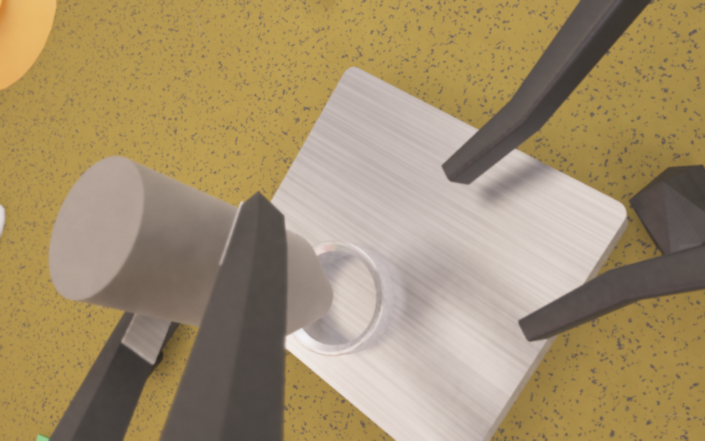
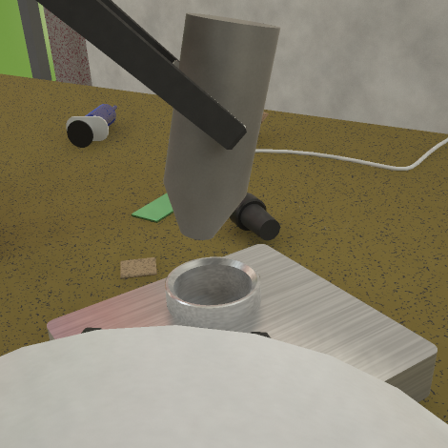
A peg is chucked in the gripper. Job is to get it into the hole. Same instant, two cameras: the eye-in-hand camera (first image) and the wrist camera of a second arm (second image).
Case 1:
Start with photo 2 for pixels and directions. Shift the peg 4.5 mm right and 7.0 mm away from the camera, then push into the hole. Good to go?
Not yet. Tilt the peg's rear end 13° left and 4° towards the camera, pivoting on its tip. Then make that move, and guide it straight in.
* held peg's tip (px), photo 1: (315, 298)
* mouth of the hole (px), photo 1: (330, 297)
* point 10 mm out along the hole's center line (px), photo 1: (315, 296)
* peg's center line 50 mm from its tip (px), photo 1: (178, 253)
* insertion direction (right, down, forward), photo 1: [0.43, 0.14, 0.89]
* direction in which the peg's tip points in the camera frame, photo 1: [0.56, 0.30, 0.78]
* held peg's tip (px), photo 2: (197, 232)
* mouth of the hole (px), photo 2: (212, 280)
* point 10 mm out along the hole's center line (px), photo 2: (211, 257)
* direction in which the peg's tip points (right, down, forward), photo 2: [-0.14, 0.89, 0.43]
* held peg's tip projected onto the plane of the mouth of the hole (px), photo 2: (201, 290)
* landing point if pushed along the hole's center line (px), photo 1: (353, 300)
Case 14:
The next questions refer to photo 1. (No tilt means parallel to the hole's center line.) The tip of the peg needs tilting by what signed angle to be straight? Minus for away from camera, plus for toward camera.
-9°
